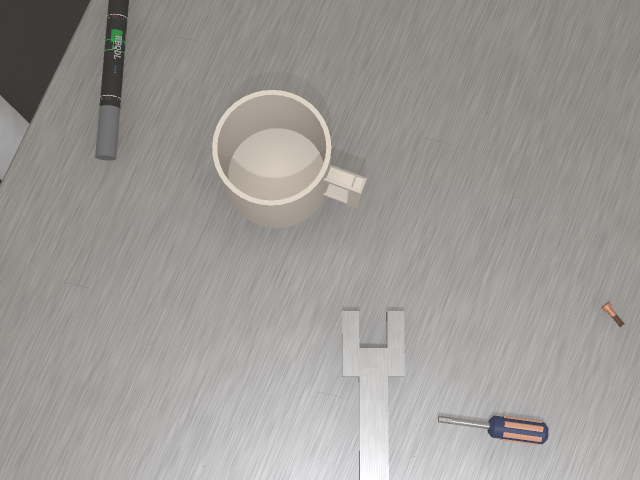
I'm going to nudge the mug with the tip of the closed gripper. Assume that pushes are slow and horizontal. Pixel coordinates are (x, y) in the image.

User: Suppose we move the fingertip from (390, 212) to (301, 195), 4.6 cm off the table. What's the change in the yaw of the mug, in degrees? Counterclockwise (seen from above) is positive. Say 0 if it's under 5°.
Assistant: -12
